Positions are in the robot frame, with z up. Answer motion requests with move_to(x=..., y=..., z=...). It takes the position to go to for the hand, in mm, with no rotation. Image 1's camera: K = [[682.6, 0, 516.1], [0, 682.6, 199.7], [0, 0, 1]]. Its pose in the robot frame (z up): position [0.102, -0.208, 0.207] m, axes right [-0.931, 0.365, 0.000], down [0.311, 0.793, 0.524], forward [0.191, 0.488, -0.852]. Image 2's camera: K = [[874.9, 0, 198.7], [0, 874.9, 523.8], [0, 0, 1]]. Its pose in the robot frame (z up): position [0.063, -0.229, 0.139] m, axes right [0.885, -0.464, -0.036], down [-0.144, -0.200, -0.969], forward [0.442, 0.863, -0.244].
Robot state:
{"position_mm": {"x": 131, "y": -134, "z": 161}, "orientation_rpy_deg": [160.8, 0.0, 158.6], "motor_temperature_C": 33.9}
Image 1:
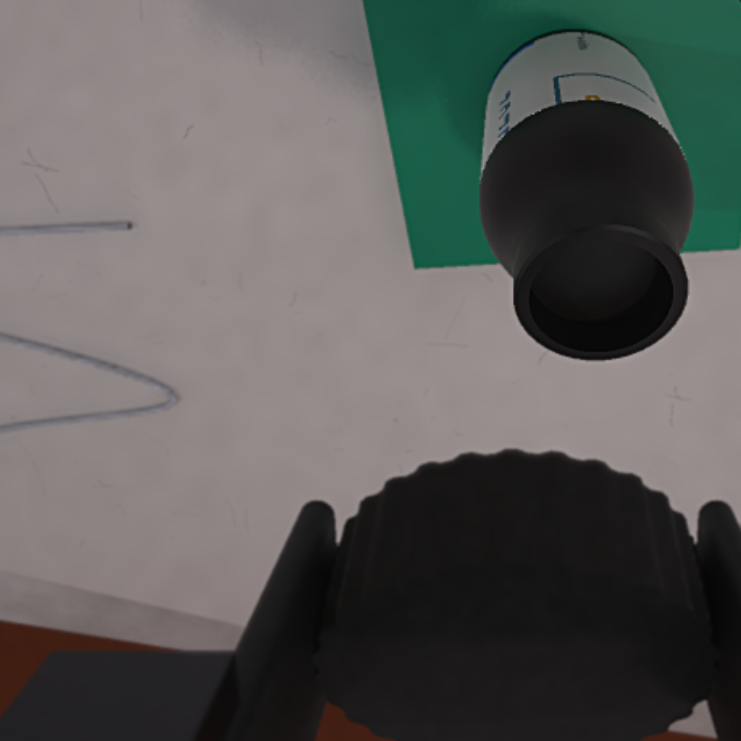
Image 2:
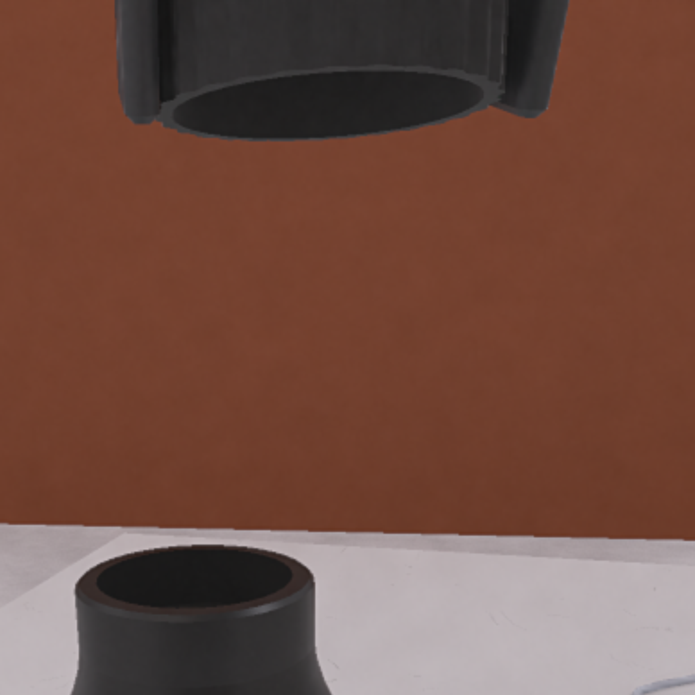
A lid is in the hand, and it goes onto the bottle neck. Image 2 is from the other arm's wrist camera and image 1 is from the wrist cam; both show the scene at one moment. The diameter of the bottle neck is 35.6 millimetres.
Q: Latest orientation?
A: [160.8, 0.0, 158.6]
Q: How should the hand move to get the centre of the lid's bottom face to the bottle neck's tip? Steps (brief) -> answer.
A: Now at {"x": 131, "y": -134, "z": 161}
Move by {"x": -12, "y": 16, "z": -61}
x: 131 - 12 = 119
y: -134 + 16 = -118
z: 161 - 61 = 100
Final answer: move_to(x=119, y=-118, z=100)
